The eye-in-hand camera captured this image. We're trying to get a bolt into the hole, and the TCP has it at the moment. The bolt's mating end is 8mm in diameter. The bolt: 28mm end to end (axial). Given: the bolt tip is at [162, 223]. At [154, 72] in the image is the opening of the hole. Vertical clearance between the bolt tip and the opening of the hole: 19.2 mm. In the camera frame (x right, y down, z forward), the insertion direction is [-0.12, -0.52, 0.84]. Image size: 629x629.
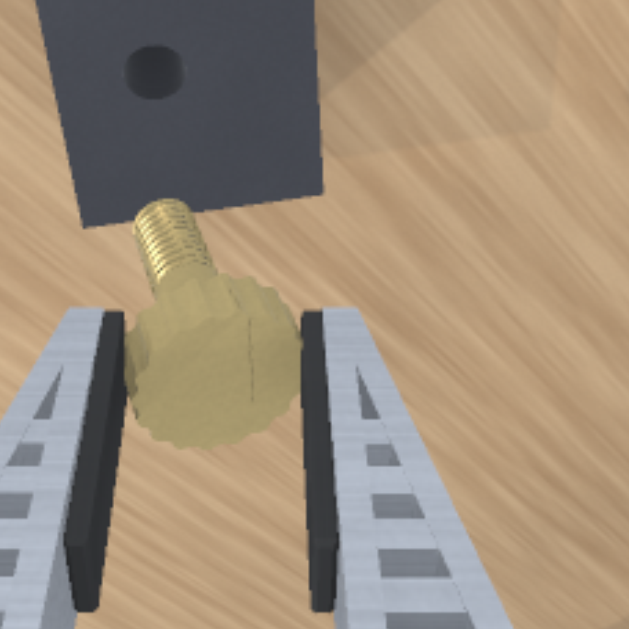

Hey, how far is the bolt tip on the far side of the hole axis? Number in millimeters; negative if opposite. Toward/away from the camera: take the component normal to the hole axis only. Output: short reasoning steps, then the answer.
Leading end at [162, 223], hole at [154, 72]
Gap along the axis ≈ 19.2 mm
Pushed straight in, it lands at [155, 139]
Its miss has a component of 66.3 px farther from the camera
Scale that way ≈ 6.18 px/mm
Offset = 66.3 / 6.18 = 10.7 mm
Answer: 10.7

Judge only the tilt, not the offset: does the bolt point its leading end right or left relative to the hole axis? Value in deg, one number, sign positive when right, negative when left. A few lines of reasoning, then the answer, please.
Leading end at [162, 223]
20 mm back along its center line: [202, 330]
If it were straight, that would be at [173, 335]
The difference has a component of 30.0 px right
At about 9.16 px/mm, that's 30.0 / 9.16 = 3.3 mm
Its back end leans asin(3.3 / 20) = 9° that way, so its leading end points left
Answer: -9
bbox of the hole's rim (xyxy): [123, 45, 186, 99]
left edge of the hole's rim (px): [123, 75]
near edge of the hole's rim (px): [152, 45]
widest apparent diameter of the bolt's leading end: 62 px
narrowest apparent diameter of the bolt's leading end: 47 px
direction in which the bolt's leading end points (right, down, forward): [-0.28, -0.50, 0.82]
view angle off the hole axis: 30°
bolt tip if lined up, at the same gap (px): [162, 151]
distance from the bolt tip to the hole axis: 10.8 mm
